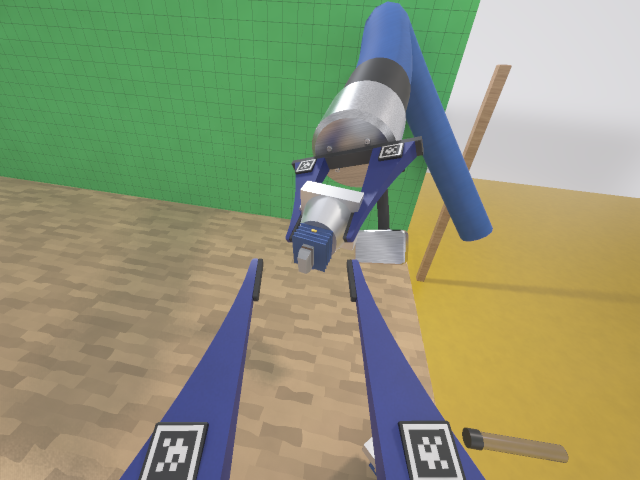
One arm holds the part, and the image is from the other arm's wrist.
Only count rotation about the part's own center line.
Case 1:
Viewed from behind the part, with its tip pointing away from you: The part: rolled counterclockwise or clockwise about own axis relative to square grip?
counterclockwise
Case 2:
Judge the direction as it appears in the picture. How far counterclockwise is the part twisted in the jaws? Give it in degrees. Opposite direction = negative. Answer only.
-20
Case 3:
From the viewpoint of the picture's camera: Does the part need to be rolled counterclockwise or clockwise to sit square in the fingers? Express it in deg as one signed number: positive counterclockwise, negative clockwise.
+20
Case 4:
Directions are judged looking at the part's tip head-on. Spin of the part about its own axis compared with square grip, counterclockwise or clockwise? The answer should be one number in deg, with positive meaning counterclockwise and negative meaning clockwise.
-20
